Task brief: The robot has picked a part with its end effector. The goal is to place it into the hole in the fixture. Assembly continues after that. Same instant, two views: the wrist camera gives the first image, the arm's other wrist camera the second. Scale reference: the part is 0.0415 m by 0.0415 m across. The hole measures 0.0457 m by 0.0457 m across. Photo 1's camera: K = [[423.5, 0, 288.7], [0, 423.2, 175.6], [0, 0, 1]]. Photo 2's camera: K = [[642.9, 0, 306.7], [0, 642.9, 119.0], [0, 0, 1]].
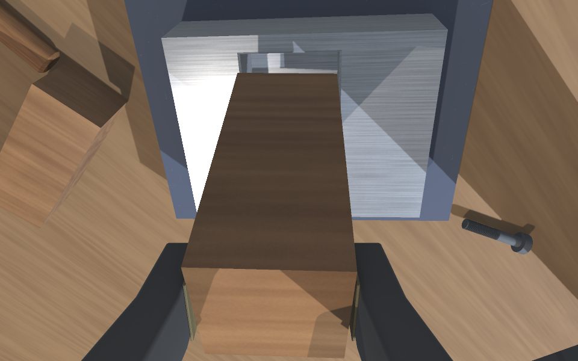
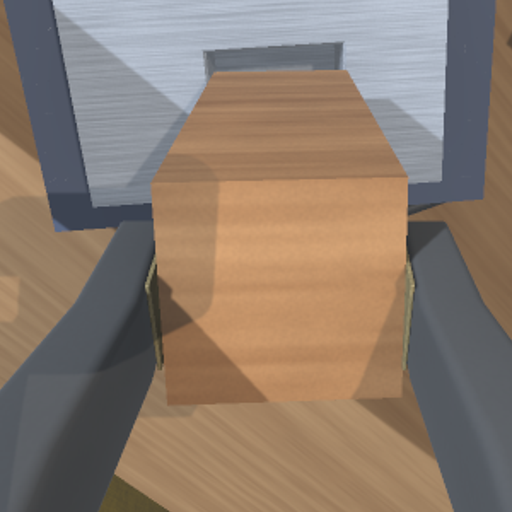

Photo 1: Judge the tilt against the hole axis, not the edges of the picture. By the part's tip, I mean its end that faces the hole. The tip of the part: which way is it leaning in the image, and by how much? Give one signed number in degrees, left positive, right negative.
3°
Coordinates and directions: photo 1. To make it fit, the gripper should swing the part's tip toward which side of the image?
Right
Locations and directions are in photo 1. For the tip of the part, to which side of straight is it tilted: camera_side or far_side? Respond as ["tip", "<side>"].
["tip", "camera_side"]
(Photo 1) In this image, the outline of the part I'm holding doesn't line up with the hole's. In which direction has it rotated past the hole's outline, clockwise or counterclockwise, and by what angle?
Clockwise, 2°.
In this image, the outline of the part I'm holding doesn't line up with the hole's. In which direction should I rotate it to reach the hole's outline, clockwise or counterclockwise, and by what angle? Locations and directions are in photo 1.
Counterclockwise, 2°.
